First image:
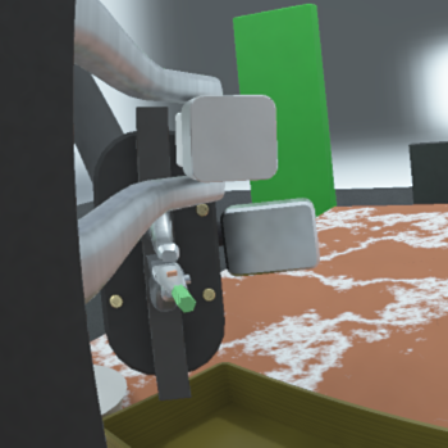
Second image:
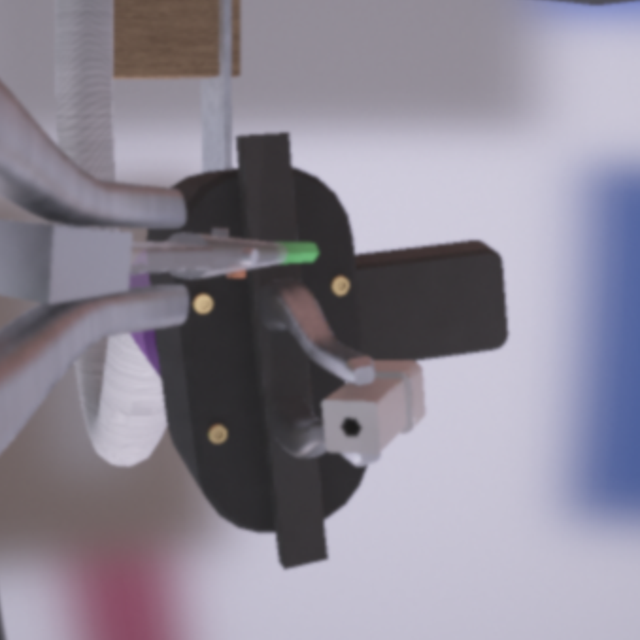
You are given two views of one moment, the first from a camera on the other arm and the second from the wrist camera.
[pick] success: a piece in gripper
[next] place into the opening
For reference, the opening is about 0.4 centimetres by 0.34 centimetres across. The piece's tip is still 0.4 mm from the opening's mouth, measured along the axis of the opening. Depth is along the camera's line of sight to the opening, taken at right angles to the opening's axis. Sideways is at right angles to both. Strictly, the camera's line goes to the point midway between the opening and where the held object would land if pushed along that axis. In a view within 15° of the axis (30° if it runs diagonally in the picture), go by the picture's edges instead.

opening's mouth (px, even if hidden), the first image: (203, 139)
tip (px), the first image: (187, 304)
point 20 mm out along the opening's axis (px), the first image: (186, 139)
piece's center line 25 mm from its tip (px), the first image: (175, 286)
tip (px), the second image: (309, 251)
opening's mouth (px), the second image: (351, 427)
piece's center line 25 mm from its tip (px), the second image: (248, 253)
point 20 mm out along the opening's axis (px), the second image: (305, 466)
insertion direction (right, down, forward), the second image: [0.36, -0.06, 0.93]
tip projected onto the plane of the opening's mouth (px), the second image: (310, 251)
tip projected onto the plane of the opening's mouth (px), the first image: (187, 304)
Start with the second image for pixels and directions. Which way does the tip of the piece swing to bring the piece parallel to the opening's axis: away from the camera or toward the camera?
toward
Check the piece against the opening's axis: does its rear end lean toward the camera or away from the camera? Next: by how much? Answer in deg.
6° toward
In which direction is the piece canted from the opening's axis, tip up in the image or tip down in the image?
down
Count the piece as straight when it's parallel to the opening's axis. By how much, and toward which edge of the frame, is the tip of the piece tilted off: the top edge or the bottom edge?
4° toward the bottom edge
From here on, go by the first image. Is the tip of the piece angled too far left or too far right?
Too far left
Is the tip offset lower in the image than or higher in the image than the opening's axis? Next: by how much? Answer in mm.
33 mm lower
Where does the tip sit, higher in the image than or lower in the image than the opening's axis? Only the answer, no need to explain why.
lower
